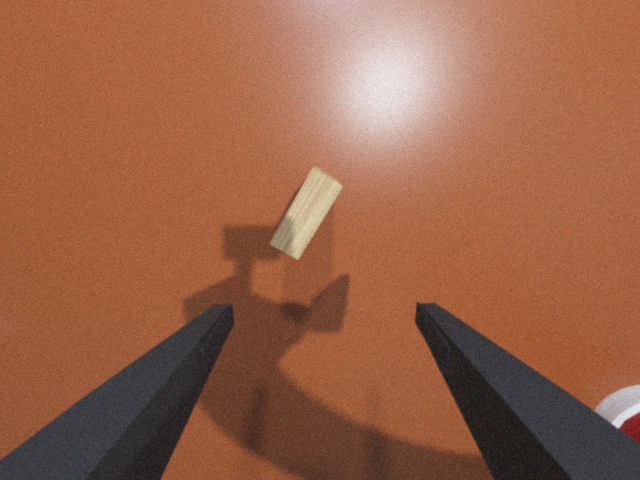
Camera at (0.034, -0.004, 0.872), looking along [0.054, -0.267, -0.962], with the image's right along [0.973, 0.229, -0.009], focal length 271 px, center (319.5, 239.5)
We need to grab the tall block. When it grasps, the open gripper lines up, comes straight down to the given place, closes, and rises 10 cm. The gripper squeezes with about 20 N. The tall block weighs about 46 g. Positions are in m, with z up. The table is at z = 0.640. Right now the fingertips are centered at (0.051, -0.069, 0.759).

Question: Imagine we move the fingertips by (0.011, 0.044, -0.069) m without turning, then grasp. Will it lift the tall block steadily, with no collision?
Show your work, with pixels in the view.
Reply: Open fingertips: (291, 206) and (418, 204)
Their height above the table: 0.050 m
Way in: a finger hits the tall block at (285, 223).
Answer: No.
